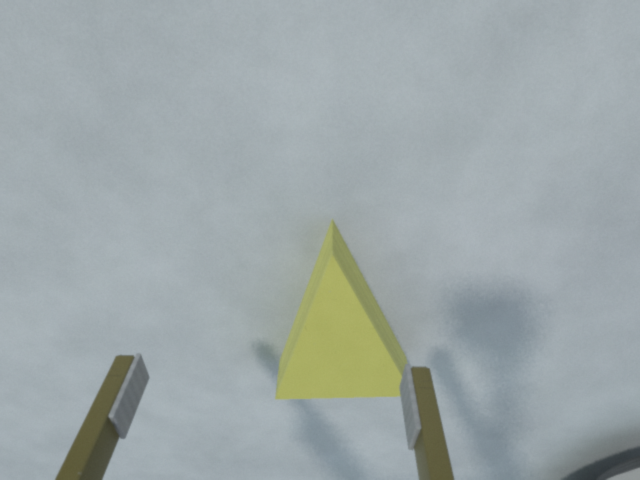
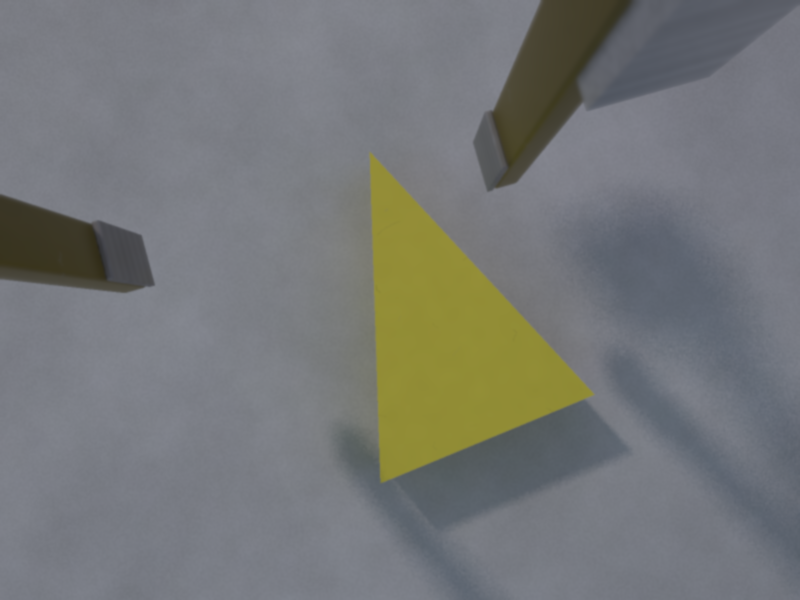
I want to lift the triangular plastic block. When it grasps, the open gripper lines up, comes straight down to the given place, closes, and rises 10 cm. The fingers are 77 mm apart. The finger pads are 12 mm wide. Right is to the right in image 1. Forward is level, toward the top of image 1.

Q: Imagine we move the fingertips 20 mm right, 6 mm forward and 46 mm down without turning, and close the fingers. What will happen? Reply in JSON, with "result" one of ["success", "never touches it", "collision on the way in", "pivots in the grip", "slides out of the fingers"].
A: {"result": "success"}

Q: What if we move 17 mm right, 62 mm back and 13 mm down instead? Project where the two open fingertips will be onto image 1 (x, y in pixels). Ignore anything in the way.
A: (236, 429) and (421, 436)

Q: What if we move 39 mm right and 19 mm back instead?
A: (280, 401) and (515, 410)

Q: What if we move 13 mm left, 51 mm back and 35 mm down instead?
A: (174, 365) and (347, 372)

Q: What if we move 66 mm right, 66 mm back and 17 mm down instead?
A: (353, 426) and (532, 433)

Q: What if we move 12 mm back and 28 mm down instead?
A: (180, 321) and (387, 330)

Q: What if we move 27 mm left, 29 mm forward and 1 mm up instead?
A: (8, 298) and (310, 310)

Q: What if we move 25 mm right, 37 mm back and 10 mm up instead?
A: (237, 459) and (466, 467)
